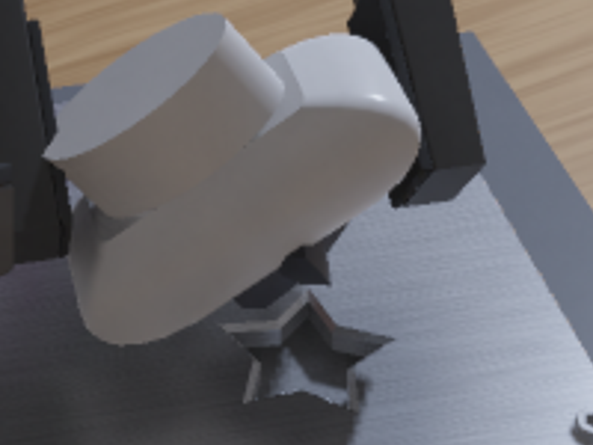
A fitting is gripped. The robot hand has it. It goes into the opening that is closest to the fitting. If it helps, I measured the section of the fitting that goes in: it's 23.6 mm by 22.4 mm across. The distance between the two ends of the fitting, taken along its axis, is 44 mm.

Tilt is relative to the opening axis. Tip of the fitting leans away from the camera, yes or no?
Yes
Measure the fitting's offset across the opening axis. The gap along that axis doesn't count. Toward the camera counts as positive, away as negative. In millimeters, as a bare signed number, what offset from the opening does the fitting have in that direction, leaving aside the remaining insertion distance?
-5.6
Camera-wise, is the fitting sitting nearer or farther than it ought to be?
farther
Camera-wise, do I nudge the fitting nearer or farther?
nearer
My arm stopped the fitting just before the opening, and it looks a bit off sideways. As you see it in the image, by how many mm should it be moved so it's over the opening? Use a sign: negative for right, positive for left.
-1.3 mm
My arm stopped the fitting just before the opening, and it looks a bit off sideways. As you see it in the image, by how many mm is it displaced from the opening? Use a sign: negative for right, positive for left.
+1.3 mm
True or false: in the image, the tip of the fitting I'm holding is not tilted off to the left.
True
